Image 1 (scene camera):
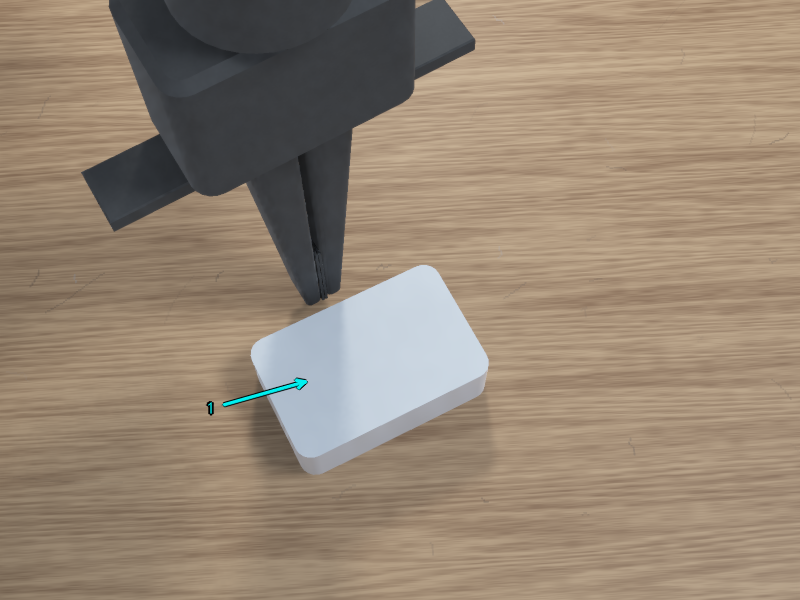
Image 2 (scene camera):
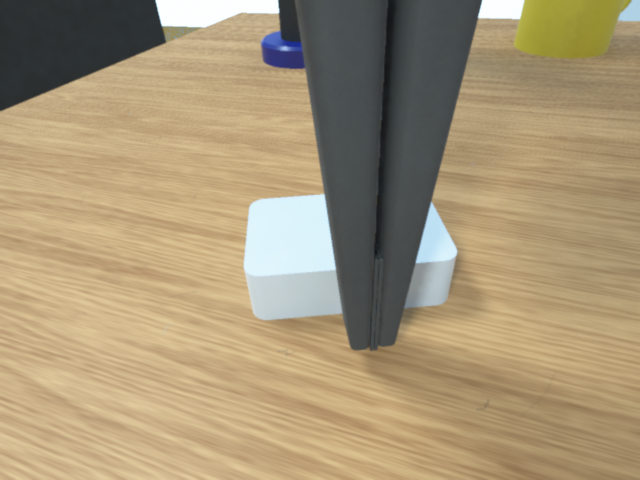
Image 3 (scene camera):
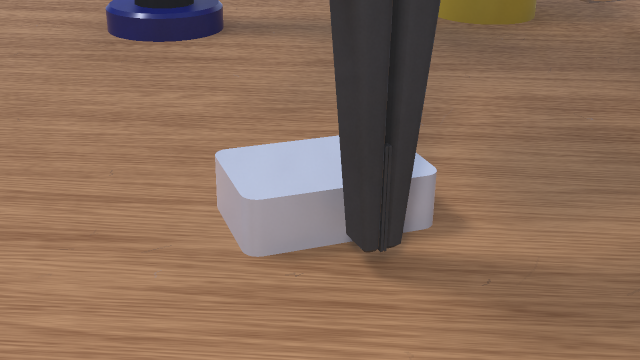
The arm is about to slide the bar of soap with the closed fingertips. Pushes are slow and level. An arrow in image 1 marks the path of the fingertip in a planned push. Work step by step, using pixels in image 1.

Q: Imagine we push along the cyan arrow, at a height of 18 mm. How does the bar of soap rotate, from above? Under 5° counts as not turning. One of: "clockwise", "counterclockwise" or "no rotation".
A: Center of mass: [370, 368]
Path: [224, 404] to [305, 381]
The line of the push goes through the center of mass.
That leaves almost no lever to turn it.
Answer: no rotation
